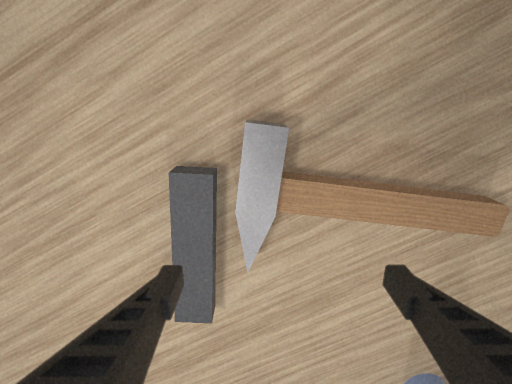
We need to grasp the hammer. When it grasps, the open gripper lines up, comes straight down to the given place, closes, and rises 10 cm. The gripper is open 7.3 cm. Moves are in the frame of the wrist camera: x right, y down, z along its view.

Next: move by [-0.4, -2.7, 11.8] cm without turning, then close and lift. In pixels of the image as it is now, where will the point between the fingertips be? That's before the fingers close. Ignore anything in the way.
[263, 197]

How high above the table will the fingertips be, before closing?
2.5 cm

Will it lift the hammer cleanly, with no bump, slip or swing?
Yes.
